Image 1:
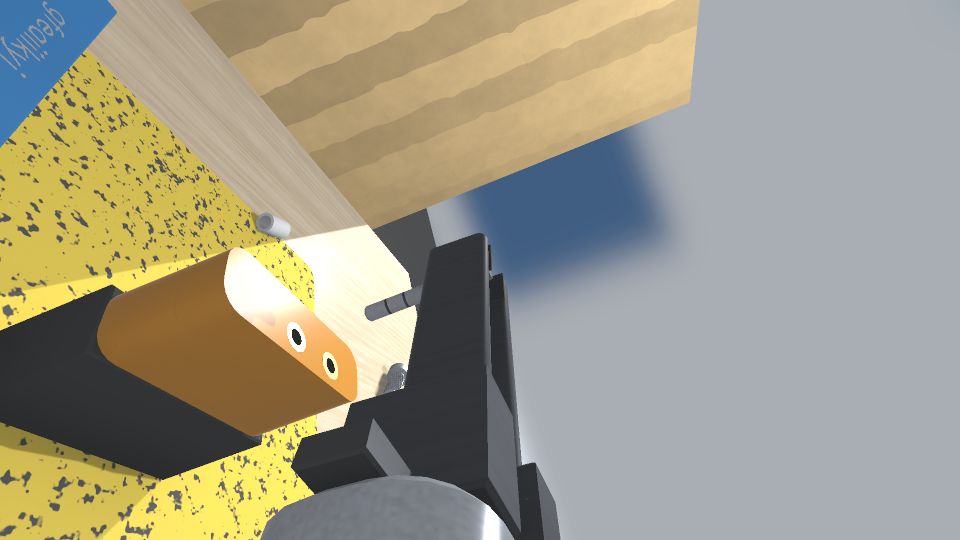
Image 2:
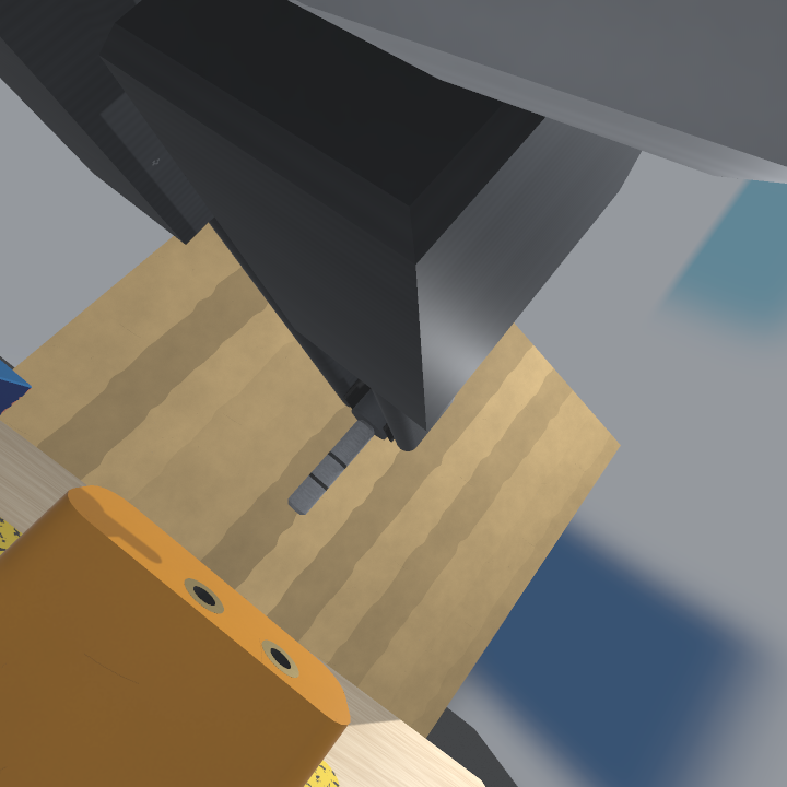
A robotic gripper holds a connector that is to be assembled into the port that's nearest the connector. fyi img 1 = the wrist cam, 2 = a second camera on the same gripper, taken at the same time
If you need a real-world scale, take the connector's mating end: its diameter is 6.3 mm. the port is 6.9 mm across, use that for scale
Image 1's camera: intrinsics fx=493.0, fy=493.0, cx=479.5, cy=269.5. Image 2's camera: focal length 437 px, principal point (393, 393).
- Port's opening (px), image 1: (296, 337)
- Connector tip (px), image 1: (367, 314)
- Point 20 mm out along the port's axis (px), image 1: (342, 319)
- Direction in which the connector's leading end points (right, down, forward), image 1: [-0.93, 0.35, 0.10]
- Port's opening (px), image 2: (204, 595)
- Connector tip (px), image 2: (294, 509)
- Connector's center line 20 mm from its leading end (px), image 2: (344, 452)
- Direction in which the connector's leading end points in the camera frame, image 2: [-0.64, 0.73, -0.26]
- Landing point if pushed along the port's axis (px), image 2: (213, 602)
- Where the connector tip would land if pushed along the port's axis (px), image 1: (300, 339)
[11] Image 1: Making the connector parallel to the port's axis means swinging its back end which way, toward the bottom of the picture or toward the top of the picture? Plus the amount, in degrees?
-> 0°
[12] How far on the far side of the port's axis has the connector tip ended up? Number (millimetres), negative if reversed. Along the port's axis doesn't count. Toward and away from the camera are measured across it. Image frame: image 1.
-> +2.3
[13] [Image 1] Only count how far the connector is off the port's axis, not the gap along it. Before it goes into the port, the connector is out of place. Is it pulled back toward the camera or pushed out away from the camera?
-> Pushed out
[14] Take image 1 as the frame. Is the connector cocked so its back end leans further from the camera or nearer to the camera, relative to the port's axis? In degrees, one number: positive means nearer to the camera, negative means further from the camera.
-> 0
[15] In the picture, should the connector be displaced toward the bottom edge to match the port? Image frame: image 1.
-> No
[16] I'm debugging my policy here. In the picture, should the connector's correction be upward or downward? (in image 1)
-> Upward
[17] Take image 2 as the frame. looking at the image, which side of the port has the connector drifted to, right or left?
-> right
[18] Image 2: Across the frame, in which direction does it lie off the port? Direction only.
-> right
